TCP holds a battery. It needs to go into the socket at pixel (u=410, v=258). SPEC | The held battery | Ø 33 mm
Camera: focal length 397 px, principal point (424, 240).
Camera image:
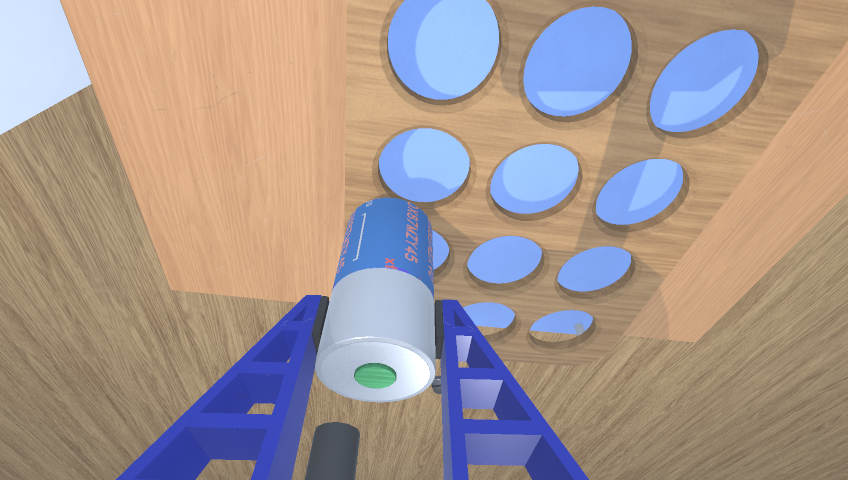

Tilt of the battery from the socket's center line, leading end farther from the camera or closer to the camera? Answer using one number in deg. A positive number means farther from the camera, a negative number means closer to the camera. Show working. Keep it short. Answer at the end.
Leading end at (390, 232)
50 mm back along its center line: (379, 340)
If it were straight, that would be at (379, 340)
The difference has a component of 0.0 px farther from the camera
At about 2.01 px/mm, that's 0.0 / 2.01 = 0.0 mm
Its back end leans asin(0.0 / 50) = 0° that way
So: 0
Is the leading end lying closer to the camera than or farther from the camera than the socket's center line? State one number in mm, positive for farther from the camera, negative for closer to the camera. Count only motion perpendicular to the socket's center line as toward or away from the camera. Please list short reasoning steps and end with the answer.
Leading end at (390, 232), socket at (410, 258)
Gap along the axis ≈ 5.2 mm
Pushed straight in, it lands at (390, 223)
Its miss has a component of 33.7 px closer to the camera
Scale that way ≈ 1.81 px/mm
Offset = 33.7 / 1.81 = 18.6 mm
So: -18.6
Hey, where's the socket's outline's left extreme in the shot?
(371, 256)
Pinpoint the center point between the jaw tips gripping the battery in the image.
(382, 308)
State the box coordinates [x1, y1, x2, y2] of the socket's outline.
[371, 228, 450, 285]
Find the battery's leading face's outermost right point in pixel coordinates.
(432, 234)
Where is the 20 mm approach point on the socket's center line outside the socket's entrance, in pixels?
(409, 293)
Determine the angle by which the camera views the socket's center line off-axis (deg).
43
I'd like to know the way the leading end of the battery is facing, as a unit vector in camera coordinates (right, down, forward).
[0.00, -0.65, 0.76]
